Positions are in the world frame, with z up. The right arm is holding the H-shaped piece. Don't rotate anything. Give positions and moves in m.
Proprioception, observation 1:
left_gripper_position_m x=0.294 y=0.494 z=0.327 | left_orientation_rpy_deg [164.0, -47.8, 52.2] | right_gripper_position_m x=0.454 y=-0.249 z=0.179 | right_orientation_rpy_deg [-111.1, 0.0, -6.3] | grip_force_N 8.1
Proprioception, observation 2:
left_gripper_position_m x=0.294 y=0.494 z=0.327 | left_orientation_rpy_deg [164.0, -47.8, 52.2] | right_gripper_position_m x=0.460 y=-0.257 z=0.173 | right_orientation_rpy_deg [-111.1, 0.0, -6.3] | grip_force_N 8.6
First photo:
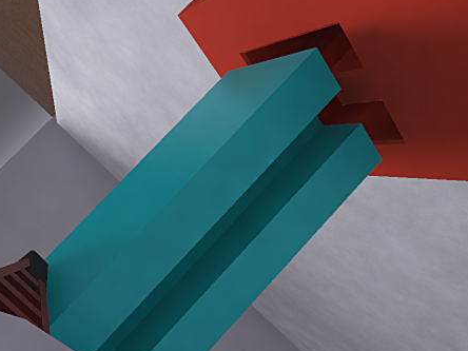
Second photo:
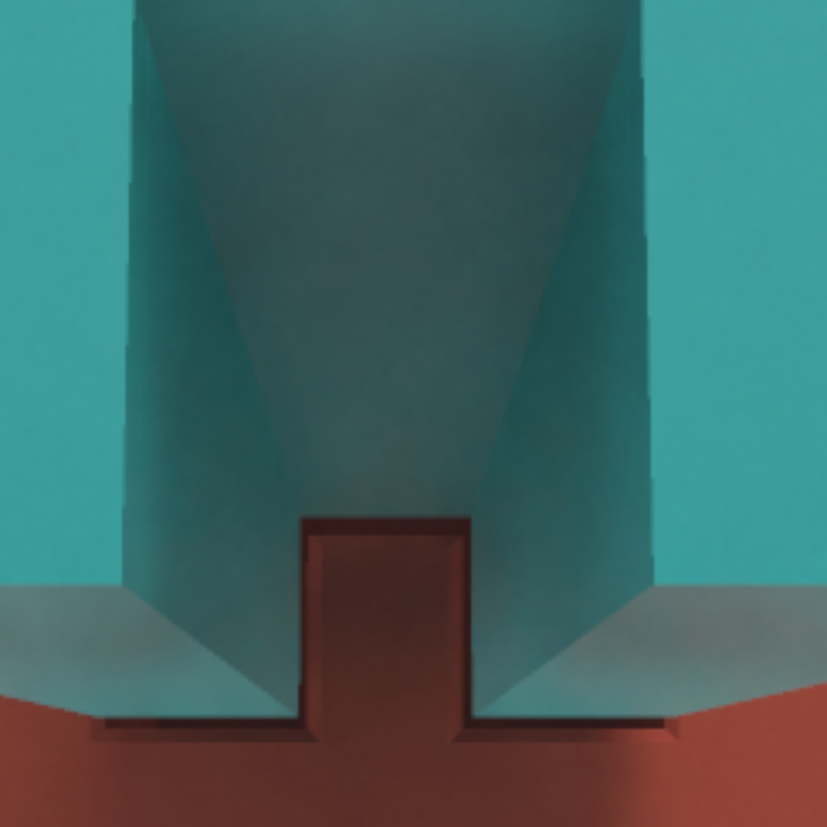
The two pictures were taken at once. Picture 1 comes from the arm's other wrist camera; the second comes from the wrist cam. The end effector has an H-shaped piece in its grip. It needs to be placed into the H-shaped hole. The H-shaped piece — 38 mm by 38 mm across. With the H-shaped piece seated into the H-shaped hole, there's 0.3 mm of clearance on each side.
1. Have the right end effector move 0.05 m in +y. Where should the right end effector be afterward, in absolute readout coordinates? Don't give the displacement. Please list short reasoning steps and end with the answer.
Now at x=0.460 y=-0.257 z=0.173
Move by x=0.000 y=0.050 z=0.000
x: 0.460 + 0.000 = 0.460
y: -0.257 + 0.050 = -0.207
z: 0.173 + 0.000 = 0.173
Final answer: x=0.460 y=-0.207 z=0.173
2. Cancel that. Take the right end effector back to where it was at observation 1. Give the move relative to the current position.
x=-0.006 y=0.008 z=0.006
